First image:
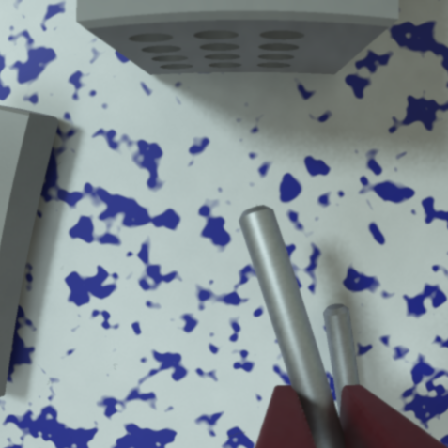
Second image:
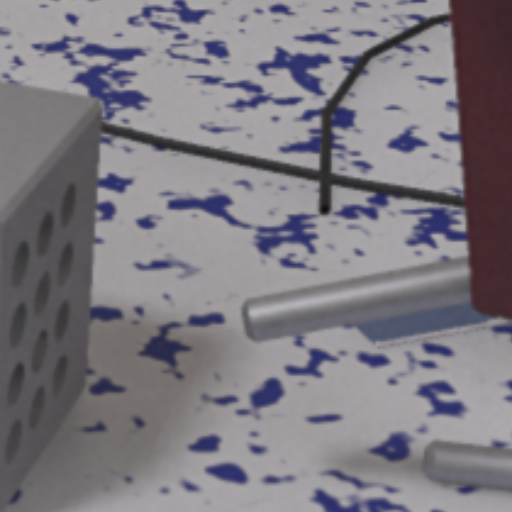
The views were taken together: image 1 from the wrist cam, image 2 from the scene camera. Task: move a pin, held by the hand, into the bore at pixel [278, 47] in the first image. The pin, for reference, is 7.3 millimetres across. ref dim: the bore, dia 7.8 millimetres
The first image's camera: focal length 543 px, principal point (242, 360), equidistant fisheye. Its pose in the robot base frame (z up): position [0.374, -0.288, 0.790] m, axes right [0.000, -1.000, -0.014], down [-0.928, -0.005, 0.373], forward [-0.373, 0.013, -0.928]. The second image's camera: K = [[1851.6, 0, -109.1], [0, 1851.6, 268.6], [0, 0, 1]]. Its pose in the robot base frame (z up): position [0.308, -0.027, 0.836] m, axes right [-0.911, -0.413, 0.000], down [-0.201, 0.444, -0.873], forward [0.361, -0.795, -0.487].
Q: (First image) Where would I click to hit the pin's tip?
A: (253, 209)

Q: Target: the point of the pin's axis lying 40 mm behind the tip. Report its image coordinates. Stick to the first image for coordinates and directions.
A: (314, 399)

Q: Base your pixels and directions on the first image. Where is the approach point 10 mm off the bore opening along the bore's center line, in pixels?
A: (278, 96)

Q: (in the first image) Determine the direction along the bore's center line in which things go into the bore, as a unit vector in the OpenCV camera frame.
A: [0.00, -0.93, -0.37]

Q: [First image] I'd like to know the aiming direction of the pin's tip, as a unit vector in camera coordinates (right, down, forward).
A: [-0.31, -0.95, -0.08]

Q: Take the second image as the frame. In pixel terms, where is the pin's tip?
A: (243, 322)

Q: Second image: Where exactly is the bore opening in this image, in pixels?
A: (65, 264)

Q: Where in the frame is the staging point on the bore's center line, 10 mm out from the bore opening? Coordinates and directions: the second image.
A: (120, 275)

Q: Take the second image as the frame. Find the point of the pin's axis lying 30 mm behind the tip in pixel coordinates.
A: (429, 286)

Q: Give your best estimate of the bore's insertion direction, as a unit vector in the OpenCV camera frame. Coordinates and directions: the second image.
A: [-0.91, -0.20, 0.36]

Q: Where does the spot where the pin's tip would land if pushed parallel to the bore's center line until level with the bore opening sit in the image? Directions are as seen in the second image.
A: (55, 281)

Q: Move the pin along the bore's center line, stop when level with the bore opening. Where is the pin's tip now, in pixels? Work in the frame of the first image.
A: (254, 47)

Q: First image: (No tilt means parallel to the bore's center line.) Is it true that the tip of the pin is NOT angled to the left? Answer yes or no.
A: no

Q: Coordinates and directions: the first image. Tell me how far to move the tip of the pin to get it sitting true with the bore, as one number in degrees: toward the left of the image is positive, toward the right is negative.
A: -19°

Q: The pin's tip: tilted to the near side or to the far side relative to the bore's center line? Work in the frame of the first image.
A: far side

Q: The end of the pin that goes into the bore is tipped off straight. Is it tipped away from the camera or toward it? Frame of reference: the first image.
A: away

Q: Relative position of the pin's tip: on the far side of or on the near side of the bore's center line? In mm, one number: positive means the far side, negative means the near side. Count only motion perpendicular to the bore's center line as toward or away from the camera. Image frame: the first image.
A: +1.0

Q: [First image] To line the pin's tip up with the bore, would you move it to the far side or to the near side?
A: near side

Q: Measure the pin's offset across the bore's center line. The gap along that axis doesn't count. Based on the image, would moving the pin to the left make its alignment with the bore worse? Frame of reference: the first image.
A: Yes

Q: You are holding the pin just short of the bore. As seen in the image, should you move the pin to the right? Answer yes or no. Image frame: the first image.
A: Yes
